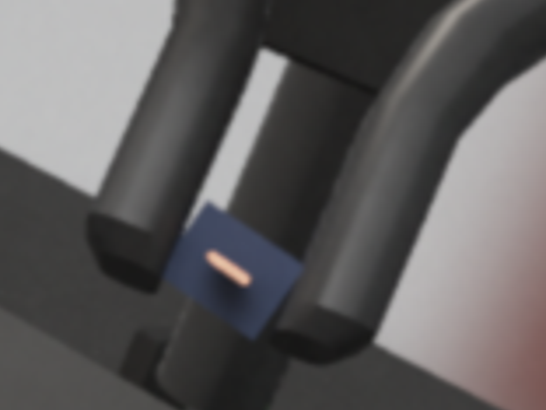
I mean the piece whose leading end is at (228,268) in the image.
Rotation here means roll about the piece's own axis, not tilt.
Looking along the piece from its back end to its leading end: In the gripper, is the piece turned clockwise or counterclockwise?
Counterclockwise

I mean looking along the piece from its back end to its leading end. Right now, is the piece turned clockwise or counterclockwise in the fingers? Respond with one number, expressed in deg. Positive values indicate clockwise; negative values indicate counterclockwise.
-11
